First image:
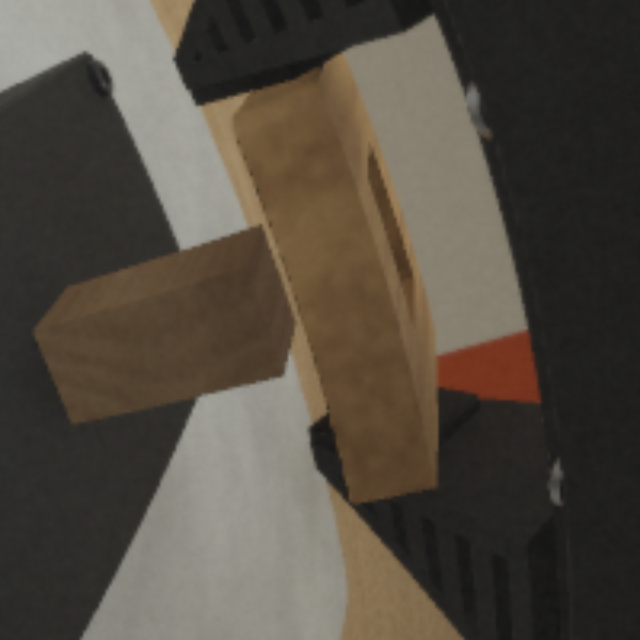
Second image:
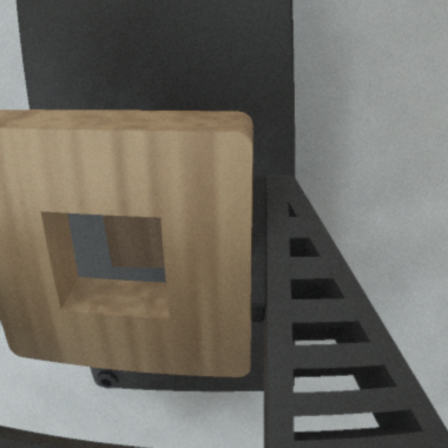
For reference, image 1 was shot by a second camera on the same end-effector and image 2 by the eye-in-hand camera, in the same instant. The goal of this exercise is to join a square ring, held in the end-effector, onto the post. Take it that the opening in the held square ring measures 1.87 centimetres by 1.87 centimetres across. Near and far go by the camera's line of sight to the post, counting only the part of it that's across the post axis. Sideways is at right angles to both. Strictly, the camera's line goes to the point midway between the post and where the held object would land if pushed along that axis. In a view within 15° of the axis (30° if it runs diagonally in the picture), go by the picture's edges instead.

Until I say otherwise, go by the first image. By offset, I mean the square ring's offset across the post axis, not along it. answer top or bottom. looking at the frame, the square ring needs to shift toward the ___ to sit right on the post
bottom

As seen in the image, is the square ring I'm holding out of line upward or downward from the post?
upward

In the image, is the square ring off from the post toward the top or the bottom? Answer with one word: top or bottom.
top

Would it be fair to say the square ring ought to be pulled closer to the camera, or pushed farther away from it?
pulled

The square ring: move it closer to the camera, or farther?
Closer

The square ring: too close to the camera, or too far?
Too far
